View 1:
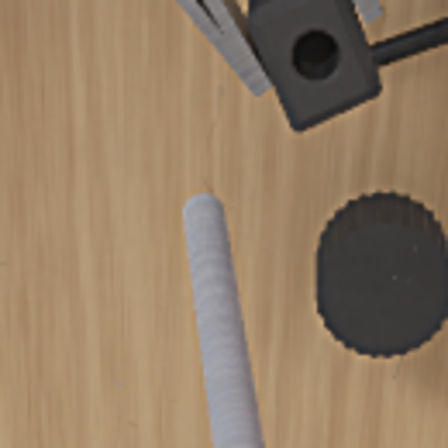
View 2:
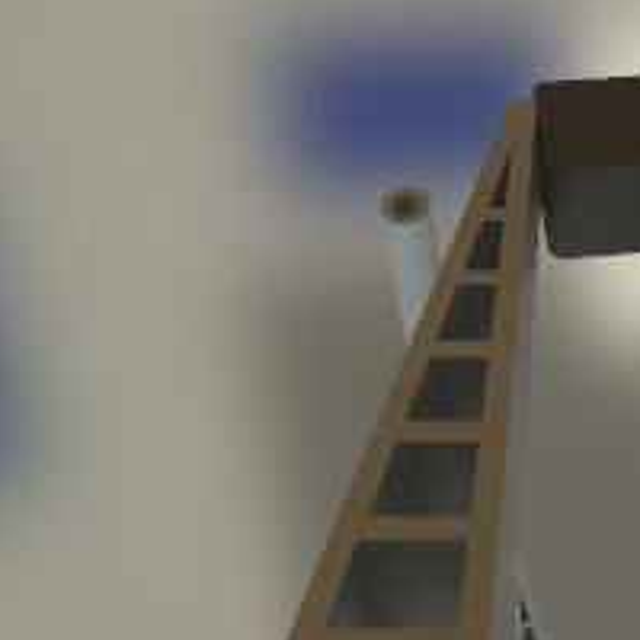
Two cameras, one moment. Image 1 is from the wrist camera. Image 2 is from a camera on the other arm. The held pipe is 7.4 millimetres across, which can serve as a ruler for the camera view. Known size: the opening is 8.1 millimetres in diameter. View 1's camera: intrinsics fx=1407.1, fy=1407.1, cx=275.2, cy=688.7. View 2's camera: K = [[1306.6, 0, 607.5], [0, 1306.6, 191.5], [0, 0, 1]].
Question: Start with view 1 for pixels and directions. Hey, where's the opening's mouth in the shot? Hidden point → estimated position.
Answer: [316, 56]
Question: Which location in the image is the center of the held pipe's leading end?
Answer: [203, 213]
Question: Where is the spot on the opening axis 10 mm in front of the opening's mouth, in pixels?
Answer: [317, 70]
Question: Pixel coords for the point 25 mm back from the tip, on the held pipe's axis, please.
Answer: [215, 290]
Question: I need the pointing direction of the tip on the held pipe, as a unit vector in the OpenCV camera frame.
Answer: [-0.11, -0.73, 0.67]
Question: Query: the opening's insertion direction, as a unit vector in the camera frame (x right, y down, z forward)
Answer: [0.01, -0.59, 0.81]
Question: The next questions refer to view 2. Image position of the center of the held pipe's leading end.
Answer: [405, 205]
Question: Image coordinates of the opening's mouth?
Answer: [606, 218]
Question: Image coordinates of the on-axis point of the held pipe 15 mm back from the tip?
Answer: [416, 267]
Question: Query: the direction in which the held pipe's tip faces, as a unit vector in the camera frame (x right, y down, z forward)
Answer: [0.01, -0.65, -0.76]
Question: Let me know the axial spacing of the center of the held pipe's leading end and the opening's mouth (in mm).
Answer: 5.6
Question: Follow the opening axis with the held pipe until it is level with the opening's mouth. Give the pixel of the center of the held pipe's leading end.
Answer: [402, 174]
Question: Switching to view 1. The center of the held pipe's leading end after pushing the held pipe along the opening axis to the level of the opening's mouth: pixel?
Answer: [205, 203]
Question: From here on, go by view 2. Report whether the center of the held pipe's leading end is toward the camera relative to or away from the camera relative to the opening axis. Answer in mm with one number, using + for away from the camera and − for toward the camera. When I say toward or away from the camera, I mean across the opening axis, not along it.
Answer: 13.4
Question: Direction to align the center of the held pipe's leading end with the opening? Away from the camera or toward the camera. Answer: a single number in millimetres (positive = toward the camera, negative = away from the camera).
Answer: 13.4
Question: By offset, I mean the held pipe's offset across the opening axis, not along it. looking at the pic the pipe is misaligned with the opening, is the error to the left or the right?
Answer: to the left
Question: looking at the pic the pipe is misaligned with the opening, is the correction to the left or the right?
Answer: to the right
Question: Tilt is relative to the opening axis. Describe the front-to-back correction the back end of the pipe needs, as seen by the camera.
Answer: Leaning toward the camera
